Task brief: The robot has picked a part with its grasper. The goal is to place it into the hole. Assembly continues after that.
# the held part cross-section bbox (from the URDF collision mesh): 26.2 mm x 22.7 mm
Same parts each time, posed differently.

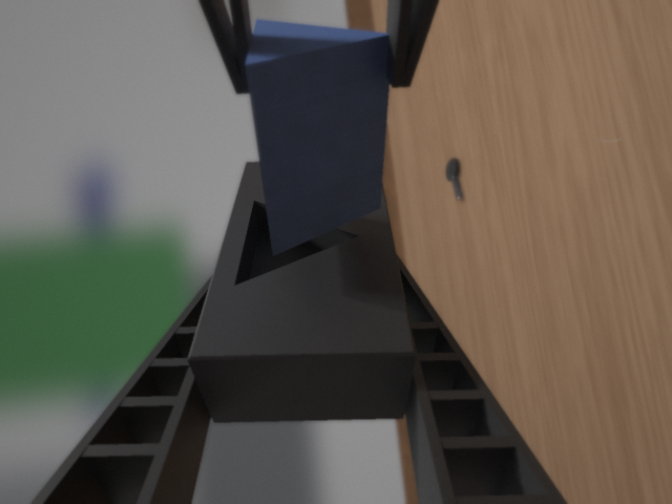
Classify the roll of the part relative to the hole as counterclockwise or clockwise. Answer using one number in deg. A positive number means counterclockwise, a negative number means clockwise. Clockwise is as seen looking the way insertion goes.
+4

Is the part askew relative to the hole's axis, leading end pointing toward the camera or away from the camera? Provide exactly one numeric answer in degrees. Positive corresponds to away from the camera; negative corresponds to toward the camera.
0

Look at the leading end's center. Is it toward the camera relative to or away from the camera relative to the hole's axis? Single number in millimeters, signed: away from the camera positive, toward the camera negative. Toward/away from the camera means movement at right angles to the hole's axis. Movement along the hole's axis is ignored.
0.0
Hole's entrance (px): (283, 237)
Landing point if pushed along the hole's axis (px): (311, 234)

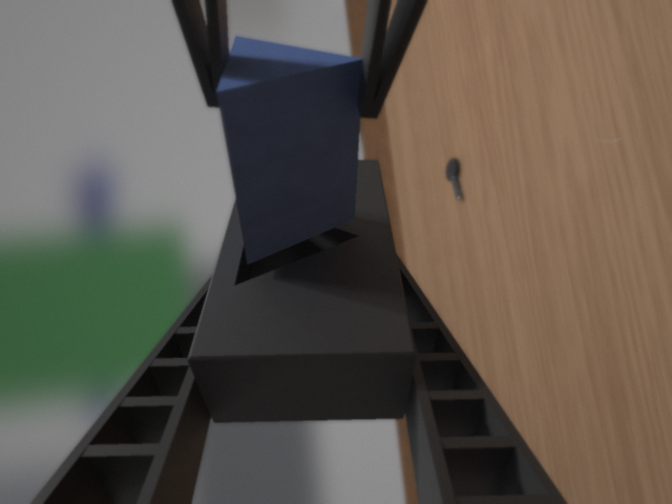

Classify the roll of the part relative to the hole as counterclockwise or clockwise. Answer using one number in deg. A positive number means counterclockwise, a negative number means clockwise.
+3

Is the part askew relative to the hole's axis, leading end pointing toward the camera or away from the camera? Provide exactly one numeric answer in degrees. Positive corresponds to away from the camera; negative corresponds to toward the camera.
+2

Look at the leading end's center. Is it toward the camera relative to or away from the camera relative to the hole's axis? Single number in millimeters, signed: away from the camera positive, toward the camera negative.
+2.2
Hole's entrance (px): (283, 237)
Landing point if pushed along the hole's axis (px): (287, 230)

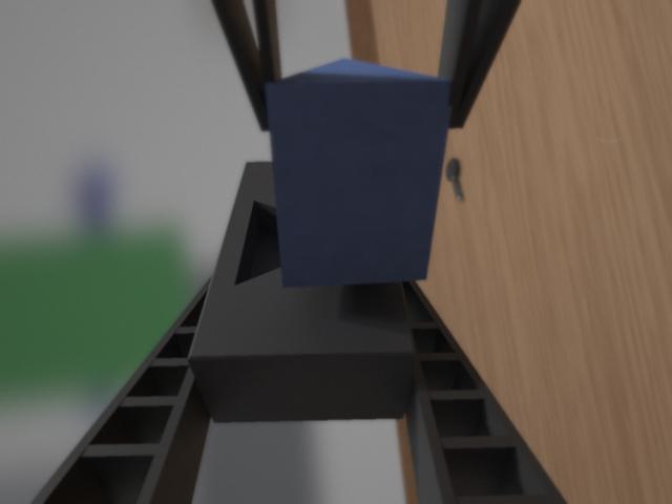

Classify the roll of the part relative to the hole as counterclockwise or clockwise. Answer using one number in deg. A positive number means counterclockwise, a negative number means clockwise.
-26

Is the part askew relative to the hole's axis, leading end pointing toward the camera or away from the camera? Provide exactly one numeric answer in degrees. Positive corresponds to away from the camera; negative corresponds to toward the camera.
-9

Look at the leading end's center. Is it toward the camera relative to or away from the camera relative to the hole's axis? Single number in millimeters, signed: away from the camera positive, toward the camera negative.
-12.1
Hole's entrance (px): (283, 237)
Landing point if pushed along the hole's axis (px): (350, 271)

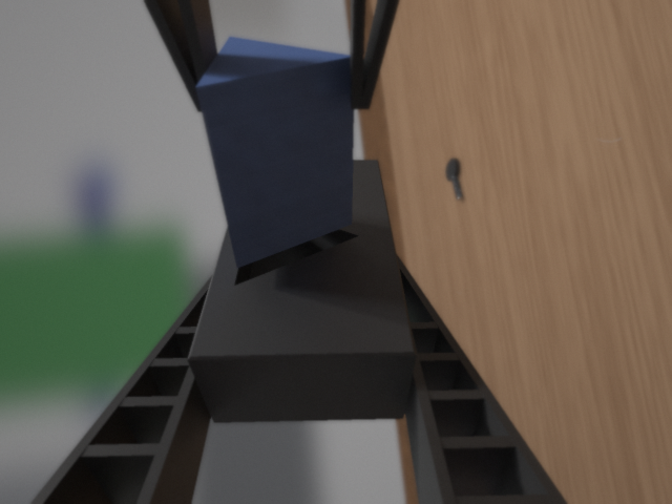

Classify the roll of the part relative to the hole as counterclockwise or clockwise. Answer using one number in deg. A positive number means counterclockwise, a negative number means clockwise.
0

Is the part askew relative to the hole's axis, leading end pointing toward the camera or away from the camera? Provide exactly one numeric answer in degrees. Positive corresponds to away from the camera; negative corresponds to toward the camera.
0

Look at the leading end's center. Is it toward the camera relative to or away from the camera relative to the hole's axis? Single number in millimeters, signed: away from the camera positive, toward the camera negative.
0.0
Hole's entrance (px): (283, 237)
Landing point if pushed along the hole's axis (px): (283, 237)

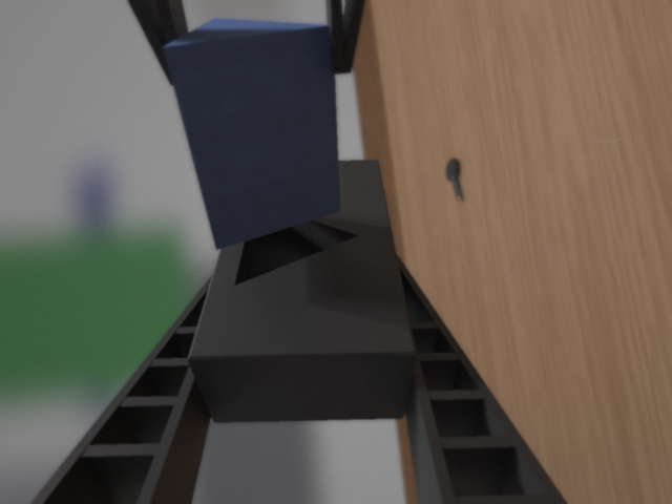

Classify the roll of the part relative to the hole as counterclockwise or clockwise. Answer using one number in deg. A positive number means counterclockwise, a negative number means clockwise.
-3

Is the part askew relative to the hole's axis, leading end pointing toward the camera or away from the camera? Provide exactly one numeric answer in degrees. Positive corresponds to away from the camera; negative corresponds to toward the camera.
-5
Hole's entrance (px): (283, 237)
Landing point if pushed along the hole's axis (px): (272, 238)

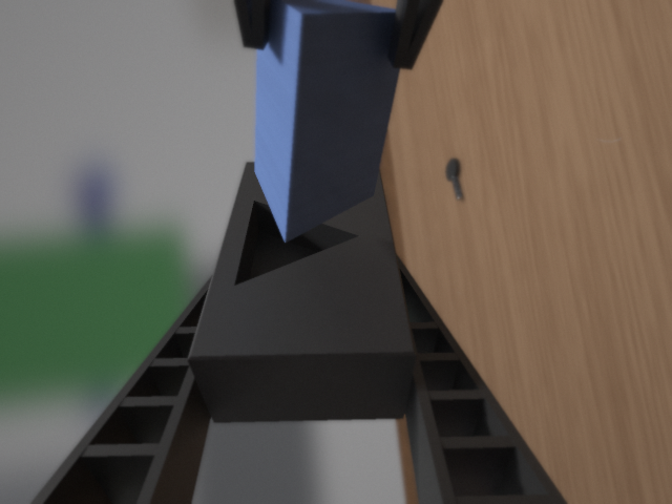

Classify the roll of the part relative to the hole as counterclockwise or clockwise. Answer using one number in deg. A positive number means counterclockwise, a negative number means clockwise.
+19

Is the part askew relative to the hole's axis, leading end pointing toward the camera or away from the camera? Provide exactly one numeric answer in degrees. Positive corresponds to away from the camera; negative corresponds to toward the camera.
-3

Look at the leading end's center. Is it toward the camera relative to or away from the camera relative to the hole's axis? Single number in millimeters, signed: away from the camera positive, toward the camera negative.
-3.0
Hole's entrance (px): (283, 237)
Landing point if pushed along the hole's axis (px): (308, 243)
